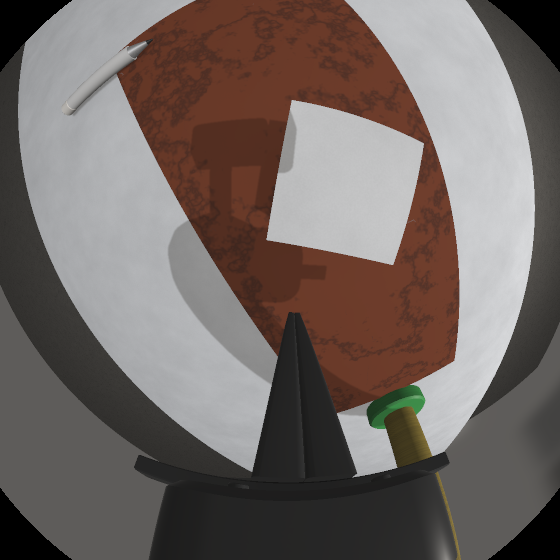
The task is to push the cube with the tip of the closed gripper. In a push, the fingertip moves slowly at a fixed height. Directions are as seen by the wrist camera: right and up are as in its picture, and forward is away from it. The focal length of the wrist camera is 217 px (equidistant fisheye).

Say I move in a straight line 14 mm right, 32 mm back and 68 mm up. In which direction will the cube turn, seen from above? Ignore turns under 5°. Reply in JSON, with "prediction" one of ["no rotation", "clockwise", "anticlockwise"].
{"prediction": "clockwise"}

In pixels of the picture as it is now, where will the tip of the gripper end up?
(326, 189)

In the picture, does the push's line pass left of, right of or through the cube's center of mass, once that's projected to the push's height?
Left of it
